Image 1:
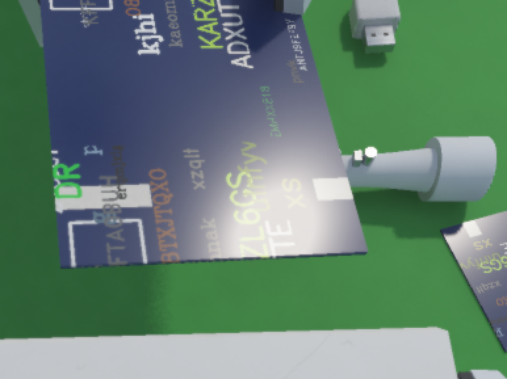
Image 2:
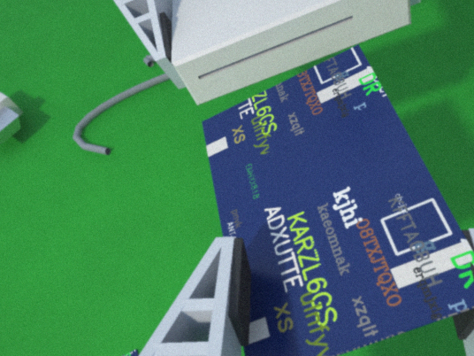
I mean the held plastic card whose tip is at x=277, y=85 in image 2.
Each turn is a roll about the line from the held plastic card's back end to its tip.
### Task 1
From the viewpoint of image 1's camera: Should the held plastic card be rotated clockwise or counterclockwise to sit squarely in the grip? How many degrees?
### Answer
counterclockwise, 18 degrees

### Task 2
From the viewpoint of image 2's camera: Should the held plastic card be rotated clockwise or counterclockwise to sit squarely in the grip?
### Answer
clockwise

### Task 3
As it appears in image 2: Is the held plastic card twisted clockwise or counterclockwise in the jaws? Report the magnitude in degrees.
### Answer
counterclockwise, 18 degrees

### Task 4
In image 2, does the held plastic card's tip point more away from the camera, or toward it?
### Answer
away

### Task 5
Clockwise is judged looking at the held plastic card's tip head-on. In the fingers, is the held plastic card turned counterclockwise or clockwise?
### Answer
clockwise
